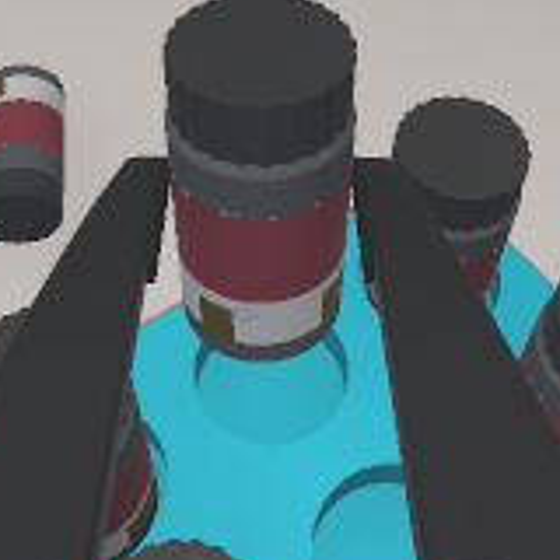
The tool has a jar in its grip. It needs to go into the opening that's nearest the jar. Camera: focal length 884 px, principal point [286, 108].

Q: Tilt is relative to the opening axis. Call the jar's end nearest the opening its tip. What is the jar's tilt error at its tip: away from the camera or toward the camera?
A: The tip is off by 6.7° toward the camera.

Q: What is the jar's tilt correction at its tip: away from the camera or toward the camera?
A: The tip needs 6.7° away from the camera.

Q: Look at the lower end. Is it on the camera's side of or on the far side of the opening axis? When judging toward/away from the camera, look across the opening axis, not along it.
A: Camera's side

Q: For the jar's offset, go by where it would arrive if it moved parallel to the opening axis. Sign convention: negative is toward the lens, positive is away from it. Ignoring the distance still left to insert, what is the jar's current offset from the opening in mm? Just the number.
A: -6

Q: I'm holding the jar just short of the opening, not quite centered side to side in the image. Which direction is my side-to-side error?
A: Leftward.

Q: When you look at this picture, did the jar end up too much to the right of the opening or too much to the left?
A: left
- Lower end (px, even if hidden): [262, 300]
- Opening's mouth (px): [271, 368]
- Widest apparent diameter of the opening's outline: 155 px
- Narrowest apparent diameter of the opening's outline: 144 px
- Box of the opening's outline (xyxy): [194, 300, 348, 445]
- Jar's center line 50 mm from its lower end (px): [260, 118]
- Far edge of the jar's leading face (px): [262, 247]
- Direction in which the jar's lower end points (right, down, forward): [-0.01, 0.75, 0.66]
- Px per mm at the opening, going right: 4.1
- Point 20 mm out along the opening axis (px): [272, 328]
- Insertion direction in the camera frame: [-0.02, 0.67, 0.74]
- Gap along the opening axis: 43 mm
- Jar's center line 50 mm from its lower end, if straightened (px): [262, 143]
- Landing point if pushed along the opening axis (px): [262, 392]
